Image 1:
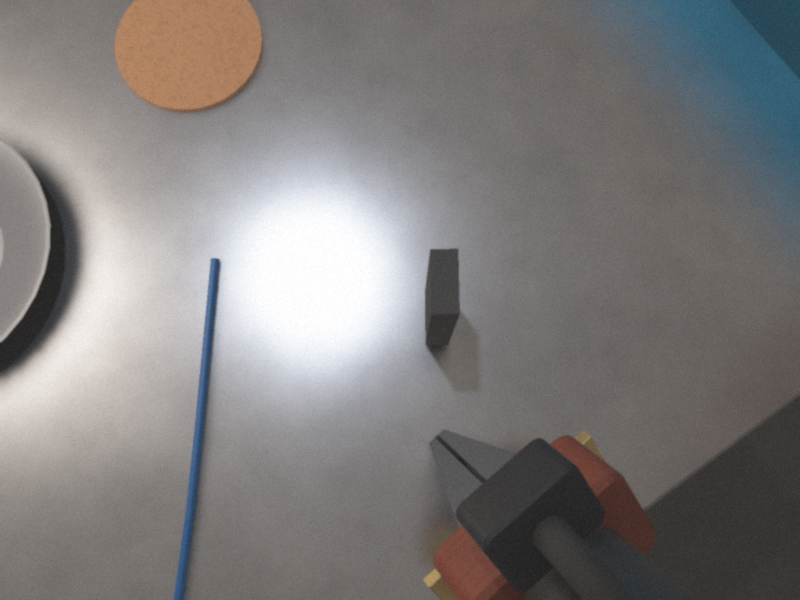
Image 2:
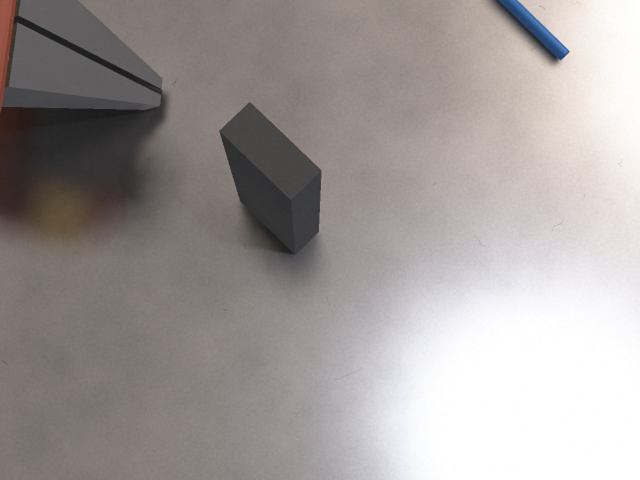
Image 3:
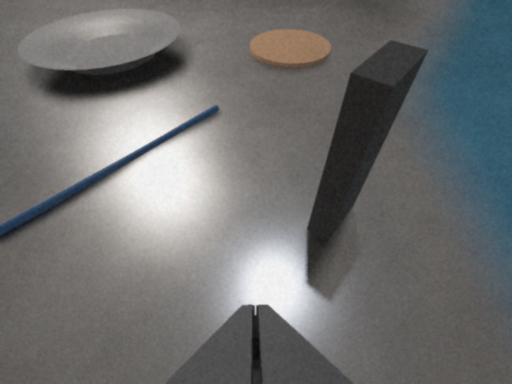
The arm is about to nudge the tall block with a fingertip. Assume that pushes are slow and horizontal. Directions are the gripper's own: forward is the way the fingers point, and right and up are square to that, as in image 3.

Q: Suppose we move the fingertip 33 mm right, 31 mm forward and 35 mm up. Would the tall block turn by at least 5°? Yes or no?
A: Yes
